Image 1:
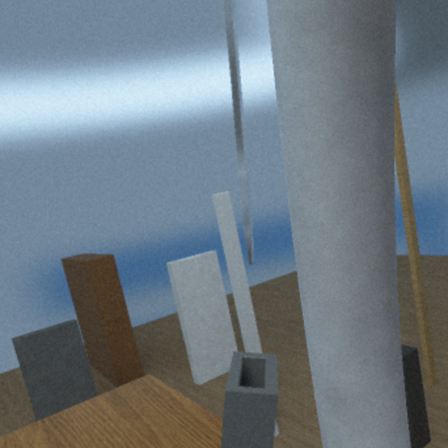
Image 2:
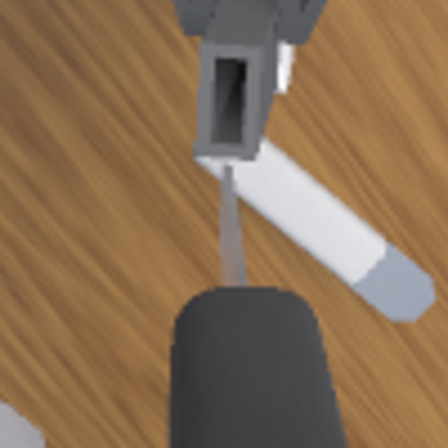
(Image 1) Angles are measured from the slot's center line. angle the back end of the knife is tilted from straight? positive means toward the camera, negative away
+5°
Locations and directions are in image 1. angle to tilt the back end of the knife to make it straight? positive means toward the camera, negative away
-5°
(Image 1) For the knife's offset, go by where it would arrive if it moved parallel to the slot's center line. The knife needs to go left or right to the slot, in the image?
Right
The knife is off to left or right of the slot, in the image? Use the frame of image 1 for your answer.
Left
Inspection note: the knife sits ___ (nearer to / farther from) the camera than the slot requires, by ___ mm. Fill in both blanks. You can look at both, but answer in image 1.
Farther from, 4.4 mm
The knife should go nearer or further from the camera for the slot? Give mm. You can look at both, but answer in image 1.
Nearer, 4.4 mm.
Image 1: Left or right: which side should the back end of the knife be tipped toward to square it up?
Right
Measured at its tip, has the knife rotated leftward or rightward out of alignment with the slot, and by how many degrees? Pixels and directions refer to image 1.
Rightward, 9°
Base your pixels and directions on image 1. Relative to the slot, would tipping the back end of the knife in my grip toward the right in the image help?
Yes
